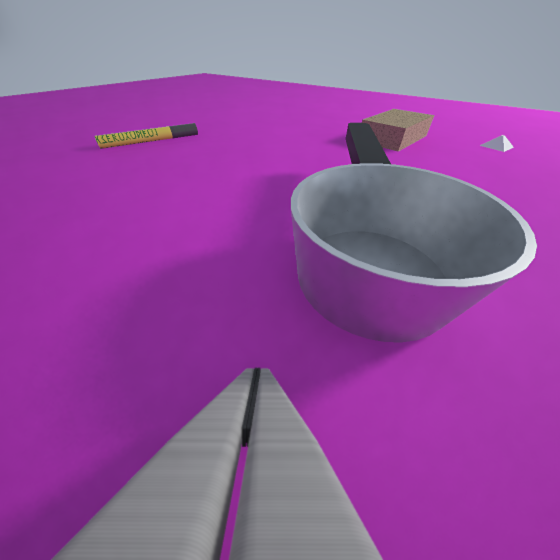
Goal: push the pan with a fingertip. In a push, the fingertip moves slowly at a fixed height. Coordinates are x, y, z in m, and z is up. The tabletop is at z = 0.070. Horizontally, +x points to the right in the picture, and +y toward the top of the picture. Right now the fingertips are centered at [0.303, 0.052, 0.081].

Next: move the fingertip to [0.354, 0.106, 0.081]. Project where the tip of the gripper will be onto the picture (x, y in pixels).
[347, 283]

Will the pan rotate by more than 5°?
No.

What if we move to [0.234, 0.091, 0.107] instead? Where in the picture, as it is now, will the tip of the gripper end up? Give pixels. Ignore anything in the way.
[113, 268]

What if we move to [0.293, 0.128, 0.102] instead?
[246, 231]

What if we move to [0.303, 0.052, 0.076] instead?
[258, 377]

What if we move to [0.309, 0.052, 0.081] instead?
[270, 373]

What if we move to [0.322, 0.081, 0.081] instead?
[297, 318]
